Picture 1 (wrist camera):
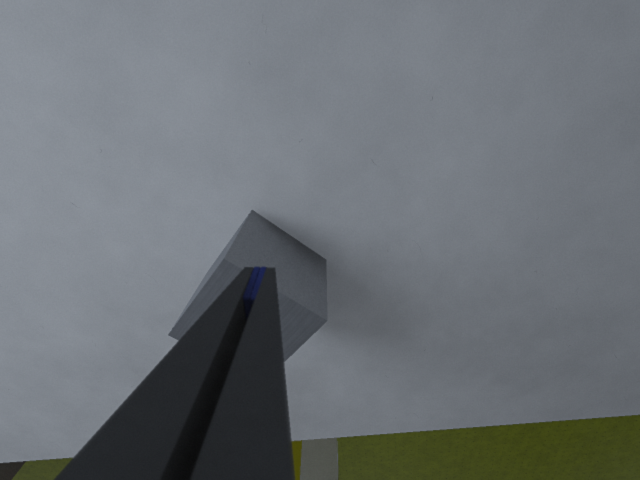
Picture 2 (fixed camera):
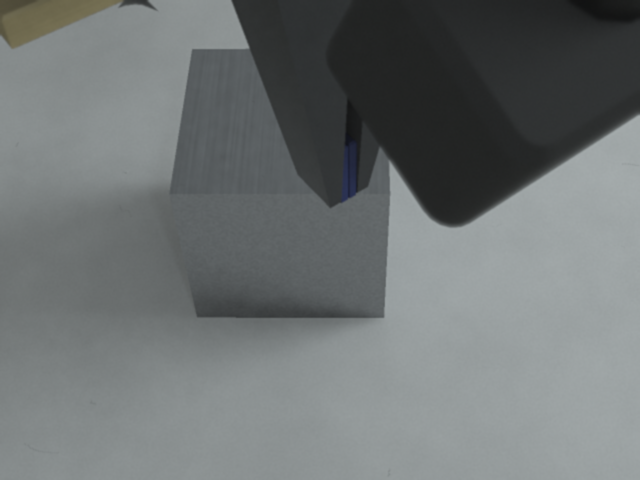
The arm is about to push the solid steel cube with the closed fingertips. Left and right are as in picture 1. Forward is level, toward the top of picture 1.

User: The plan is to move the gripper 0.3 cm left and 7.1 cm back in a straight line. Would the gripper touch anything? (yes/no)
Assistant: no
